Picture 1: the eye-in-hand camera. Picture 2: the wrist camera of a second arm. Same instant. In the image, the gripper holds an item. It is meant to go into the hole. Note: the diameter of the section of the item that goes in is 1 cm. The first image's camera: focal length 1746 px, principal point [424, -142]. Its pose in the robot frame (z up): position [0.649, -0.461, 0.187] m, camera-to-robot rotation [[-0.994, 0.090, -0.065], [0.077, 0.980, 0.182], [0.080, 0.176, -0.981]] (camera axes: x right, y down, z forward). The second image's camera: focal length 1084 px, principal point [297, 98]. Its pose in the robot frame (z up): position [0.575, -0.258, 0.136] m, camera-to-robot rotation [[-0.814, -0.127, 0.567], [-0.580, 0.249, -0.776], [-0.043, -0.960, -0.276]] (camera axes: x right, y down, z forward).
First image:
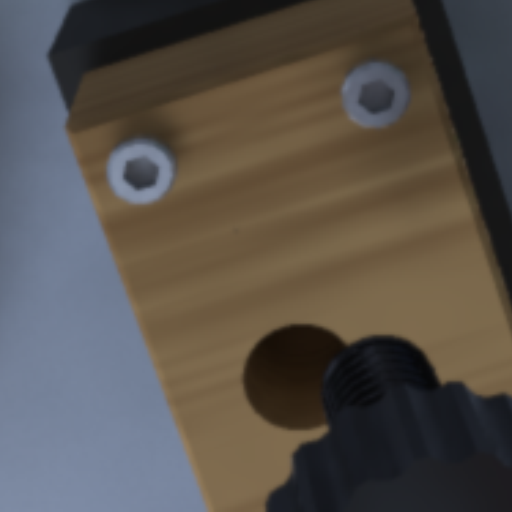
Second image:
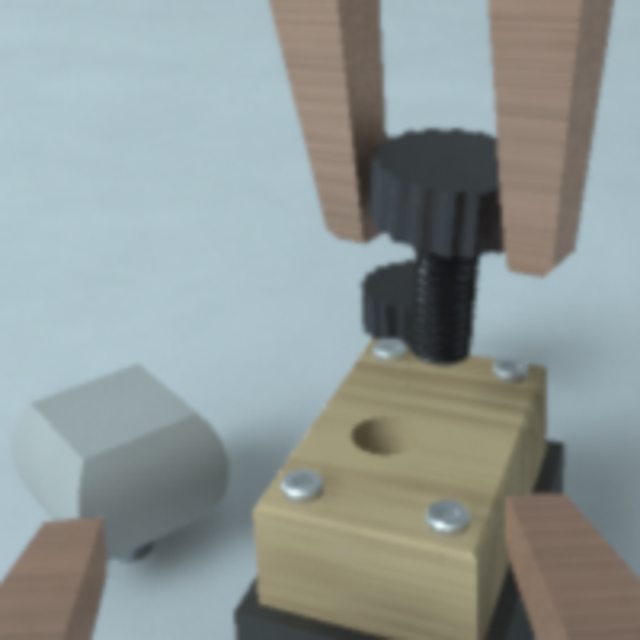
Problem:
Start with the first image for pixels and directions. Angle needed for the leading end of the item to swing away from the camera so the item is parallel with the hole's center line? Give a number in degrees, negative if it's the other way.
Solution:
0.9
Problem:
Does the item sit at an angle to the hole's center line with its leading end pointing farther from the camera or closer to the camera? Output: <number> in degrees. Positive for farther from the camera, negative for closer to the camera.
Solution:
-0.9
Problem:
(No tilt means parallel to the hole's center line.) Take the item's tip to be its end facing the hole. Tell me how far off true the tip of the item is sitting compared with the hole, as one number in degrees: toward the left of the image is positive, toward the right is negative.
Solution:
5.6°
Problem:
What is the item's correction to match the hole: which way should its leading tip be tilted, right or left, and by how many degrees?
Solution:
Right, 5.6 degrees
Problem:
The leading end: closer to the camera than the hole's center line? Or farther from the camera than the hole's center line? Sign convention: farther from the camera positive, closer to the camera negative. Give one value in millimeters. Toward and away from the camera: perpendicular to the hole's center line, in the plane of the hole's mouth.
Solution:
-6
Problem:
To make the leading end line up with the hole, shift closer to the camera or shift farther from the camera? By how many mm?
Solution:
farther, 6 mm
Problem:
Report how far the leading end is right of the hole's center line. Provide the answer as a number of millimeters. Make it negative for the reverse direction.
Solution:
7
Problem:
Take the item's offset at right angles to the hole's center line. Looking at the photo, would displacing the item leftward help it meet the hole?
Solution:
Yes
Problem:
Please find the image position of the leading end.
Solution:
[378, 386]
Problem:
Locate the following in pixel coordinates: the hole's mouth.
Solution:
[300, 377]
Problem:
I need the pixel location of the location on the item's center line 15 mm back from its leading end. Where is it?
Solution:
[408, 480]
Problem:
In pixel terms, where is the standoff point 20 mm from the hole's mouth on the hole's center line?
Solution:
[303, 492]
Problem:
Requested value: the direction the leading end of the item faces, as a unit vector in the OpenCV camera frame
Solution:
[-0.18, -0.18, 0.97]
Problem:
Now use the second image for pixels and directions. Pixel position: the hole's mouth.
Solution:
[384, 435]
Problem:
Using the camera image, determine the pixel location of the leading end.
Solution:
[439, 349]
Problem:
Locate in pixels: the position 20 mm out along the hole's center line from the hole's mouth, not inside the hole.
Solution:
[381, 321]
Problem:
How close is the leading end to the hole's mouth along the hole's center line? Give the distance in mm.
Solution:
14 mm
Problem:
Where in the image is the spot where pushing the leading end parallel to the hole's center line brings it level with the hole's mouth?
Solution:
[440, 430]
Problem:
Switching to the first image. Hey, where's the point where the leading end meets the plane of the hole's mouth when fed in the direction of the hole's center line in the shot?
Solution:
[369, 312]
